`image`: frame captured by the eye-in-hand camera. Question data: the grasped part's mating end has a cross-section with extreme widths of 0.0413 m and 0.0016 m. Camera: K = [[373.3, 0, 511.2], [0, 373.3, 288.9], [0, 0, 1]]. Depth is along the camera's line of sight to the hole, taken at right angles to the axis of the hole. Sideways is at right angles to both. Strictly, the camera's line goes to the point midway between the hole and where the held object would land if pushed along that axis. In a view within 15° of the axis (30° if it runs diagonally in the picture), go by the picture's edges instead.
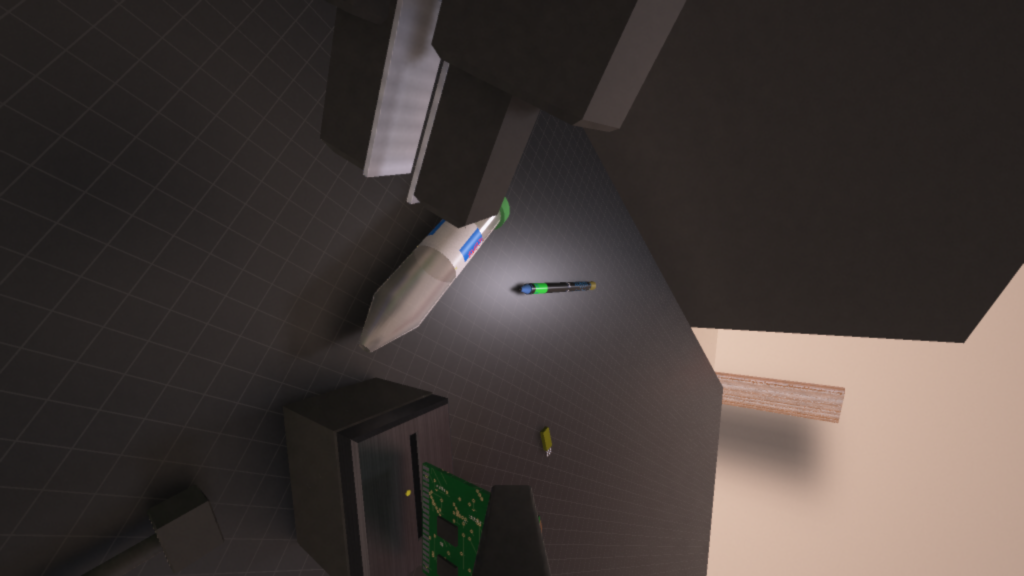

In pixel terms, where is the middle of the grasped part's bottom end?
[424, 516]
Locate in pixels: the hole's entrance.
[417, 486]
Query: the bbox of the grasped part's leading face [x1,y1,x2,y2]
[422, 462, 425, 571]
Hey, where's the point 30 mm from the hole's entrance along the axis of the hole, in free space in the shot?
[471, 514]
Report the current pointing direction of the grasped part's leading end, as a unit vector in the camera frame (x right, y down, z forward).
[-0.77, 0.00, 0.64]
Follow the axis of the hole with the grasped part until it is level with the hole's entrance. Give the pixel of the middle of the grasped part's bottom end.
[412, 509]
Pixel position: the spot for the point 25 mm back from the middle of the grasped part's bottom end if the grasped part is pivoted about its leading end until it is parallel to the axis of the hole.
[470, 544]
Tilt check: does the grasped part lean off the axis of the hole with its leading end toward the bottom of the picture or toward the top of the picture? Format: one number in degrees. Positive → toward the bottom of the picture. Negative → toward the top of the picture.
-1
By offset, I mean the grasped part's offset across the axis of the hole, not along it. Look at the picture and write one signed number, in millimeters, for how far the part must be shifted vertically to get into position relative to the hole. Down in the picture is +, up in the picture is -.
-7.7 mm
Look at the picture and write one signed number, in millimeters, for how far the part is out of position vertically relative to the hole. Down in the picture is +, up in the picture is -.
+7.7 mm
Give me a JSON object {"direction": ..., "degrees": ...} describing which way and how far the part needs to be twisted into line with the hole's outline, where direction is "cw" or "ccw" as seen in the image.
{"direction": "ccw", "degrees": 5}
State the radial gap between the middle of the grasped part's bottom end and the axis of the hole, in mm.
8.5 mm
